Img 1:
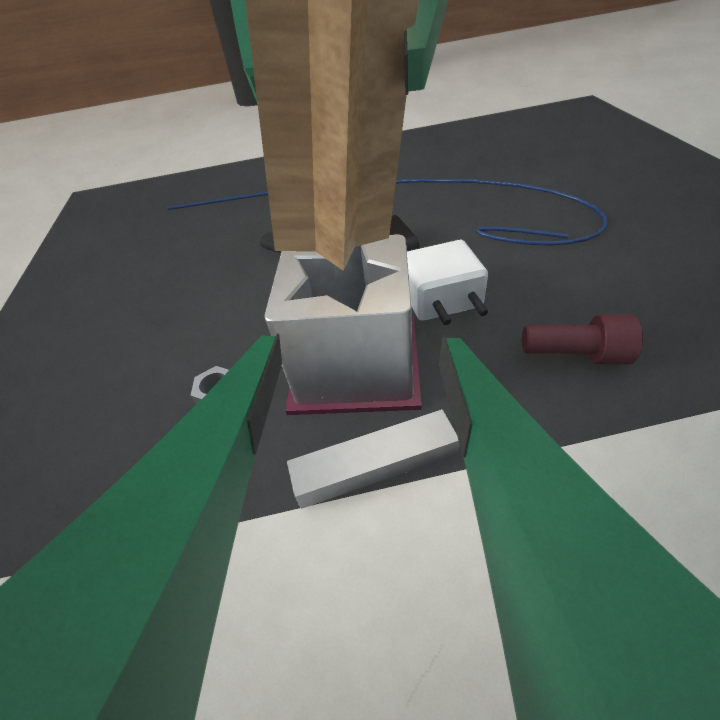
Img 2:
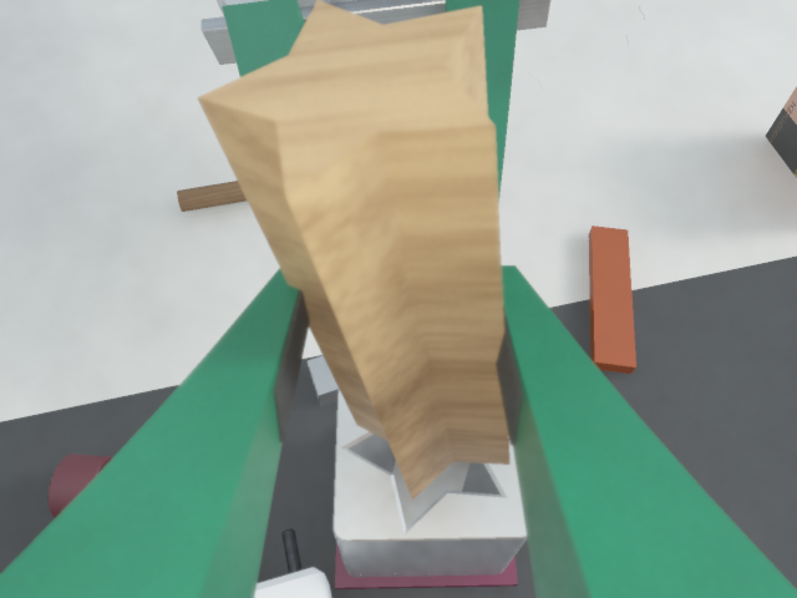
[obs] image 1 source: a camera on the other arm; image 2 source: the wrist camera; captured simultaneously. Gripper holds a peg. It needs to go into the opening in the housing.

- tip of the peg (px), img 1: (329, 233)

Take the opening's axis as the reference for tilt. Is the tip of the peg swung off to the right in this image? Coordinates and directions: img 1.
No.

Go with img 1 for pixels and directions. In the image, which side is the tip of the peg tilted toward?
Left
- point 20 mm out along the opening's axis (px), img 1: (332, 228)
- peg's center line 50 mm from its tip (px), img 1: (329, 80)
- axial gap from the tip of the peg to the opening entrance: 18 mm
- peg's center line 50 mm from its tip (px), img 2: (412, 316)
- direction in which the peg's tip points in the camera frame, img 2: [0.15, 0.58, 0.80]

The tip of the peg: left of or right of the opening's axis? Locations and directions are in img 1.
left

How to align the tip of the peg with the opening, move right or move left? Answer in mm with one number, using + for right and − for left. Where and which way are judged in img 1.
1
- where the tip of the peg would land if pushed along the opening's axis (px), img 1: (336, 274)
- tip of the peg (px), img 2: (438, 420)
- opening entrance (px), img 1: (340, 273)
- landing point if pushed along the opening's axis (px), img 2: (434, 445)

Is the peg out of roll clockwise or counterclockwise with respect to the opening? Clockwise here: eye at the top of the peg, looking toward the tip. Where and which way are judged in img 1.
clockwise

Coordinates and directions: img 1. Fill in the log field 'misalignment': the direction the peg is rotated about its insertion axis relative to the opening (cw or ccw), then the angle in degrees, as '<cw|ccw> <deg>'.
cw 2
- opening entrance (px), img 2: (429, 446)

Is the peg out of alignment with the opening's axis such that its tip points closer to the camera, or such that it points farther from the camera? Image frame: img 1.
farther
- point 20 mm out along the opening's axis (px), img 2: (433, 419)
